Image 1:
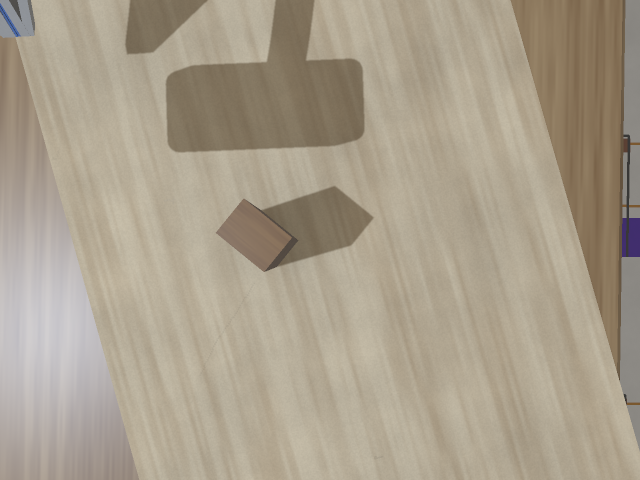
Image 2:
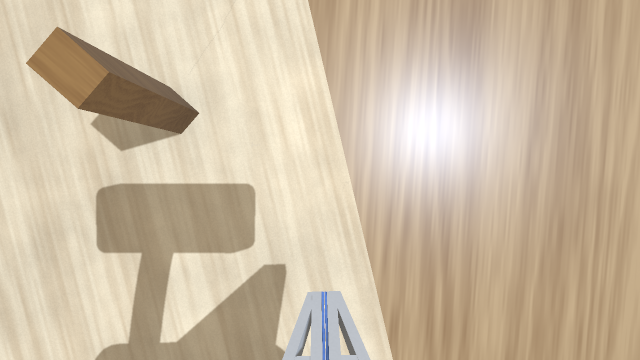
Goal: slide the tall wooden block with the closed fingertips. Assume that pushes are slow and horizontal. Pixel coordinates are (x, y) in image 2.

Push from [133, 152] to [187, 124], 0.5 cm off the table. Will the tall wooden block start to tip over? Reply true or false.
false
